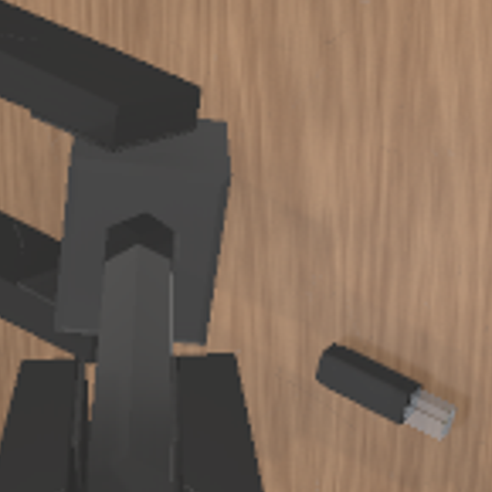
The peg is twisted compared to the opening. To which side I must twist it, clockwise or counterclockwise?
Clockwise
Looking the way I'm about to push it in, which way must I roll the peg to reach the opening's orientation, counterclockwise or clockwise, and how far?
Clockwise, 8°.
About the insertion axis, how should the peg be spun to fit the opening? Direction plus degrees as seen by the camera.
CW 8°
